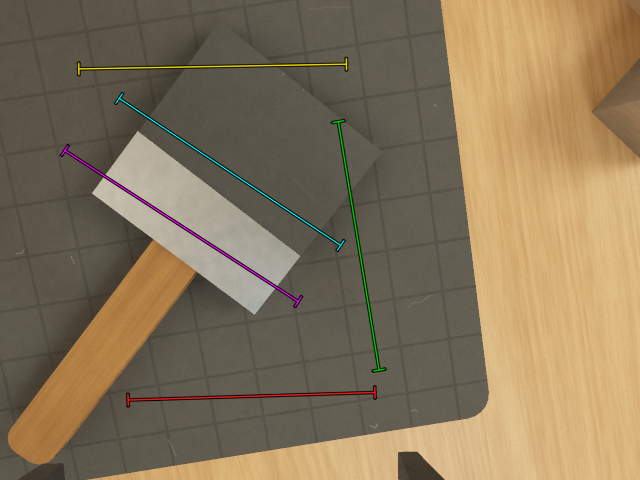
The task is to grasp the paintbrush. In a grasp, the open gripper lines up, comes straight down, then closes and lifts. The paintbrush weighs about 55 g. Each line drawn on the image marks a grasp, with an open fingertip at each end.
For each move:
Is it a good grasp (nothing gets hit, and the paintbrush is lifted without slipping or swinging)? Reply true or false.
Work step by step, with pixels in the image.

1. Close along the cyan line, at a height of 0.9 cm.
Open fingertips: (119, 98) and (340, 245)
Way in: clear.
The fingers overlap it by 0.3 cm from their tips.
Width at the pads: 6.8 cm
Once gripped, the pads press on it head-on.
Weight: about 55 g
Center of mass: (196, 230), 2.4 cm horizontally from the middle of where it's gripped
The pads can hold that.
Answer: true
